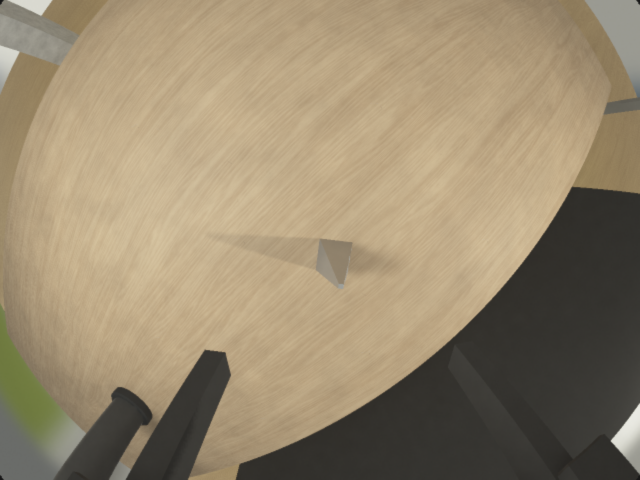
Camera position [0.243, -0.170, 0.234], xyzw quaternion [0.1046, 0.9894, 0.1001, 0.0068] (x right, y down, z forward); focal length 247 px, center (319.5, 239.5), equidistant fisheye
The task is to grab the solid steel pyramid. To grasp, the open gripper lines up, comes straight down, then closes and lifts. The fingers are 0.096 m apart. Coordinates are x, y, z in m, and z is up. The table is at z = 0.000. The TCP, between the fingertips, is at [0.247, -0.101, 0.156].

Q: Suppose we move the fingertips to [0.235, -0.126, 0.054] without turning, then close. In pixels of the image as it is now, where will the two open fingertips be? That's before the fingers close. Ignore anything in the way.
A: [276, 247] and [400, 246]

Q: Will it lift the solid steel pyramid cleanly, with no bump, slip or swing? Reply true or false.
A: false

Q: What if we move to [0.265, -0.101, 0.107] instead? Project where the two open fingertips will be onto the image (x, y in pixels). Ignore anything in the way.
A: [227, 314] and [385, 315]

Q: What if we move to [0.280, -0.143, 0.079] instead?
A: [204, 244] and [344, 244]
